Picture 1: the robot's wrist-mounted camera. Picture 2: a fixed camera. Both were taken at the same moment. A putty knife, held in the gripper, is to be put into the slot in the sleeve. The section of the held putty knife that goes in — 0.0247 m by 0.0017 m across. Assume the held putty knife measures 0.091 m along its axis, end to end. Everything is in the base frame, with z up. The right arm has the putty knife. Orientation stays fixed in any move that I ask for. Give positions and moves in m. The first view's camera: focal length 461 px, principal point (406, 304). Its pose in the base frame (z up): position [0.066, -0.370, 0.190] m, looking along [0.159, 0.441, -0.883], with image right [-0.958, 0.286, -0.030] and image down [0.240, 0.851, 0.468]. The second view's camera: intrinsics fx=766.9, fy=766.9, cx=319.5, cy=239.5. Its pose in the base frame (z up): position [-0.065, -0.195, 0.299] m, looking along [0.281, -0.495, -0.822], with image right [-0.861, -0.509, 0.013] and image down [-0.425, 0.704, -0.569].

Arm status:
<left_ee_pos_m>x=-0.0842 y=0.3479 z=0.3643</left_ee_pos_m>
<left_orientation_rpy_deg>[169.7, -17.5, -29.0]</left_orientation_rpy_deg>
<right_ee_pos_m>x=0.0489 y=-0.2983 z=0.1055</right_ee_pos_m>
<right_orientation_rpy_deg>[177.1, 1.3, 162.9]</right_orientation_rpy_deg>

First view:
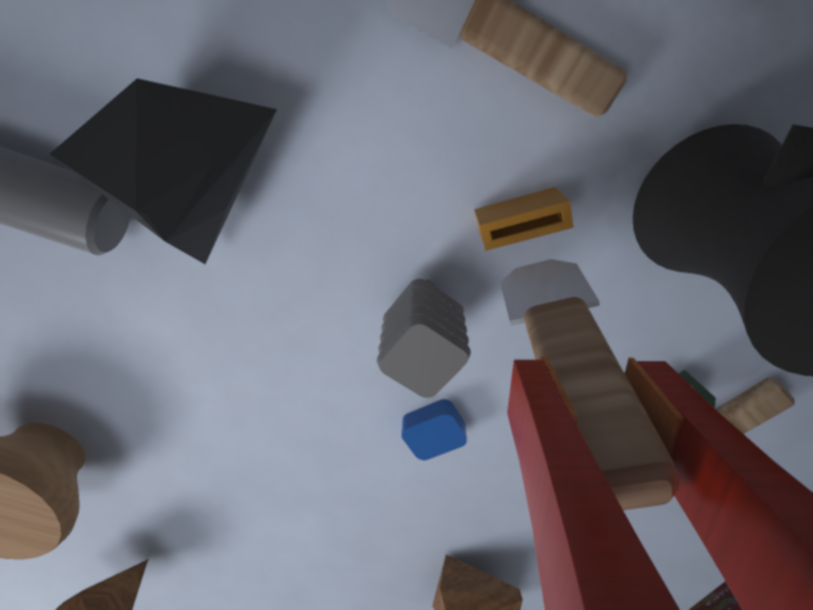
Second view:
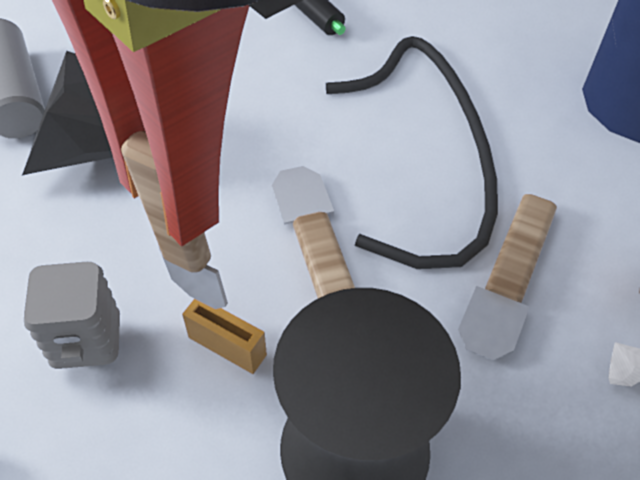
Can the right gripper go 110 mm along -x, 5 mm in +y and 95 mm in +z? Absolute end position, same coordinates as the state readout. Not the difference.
x=-0.0611 y=-0.2933 z=0.2005
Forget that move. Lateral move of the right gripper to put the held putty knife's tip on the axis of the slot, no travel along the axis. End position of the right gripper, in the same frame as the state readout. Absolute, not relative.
x=0.0458 y=-0.3037 z=0.1055
